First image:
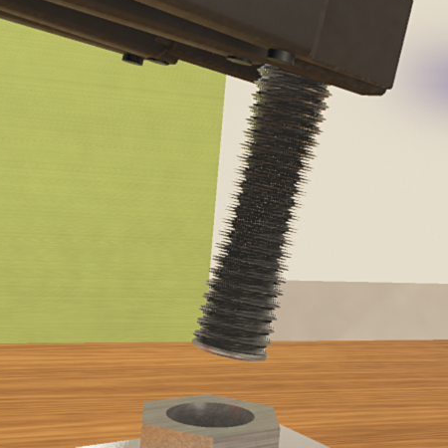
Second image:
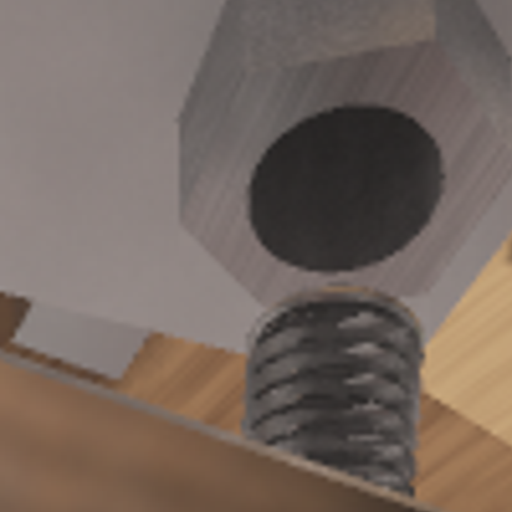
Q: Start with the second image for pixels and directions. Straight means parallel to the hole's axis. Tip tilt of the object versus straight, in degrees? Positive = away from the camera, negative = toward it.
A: -8°
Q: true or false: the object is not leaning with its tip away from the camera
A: true
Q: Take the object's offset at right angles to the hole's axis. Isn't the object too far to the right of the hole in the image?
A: No
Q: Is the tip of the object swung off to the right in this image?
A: Yes.
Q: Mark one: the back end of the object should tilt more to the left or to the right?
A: right
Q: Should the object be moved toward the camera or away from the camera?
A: toward the camera
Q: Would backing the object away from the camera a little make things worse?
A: Yes
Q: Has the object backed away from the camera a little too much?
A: Yes
